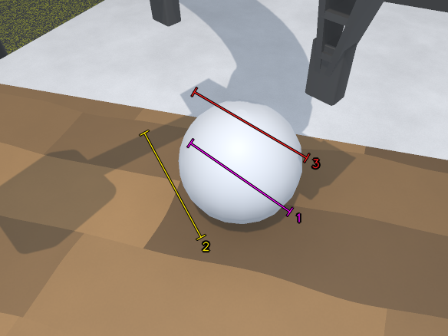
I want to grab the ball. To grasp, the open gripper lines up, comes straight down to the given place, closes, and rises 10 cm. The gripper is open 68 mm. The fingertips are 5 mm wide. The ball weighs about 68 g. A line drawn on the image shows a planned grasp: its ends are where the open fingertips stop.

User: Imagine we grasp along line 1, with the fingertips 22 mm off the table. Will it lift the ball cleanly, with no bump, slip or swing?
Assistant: Yes
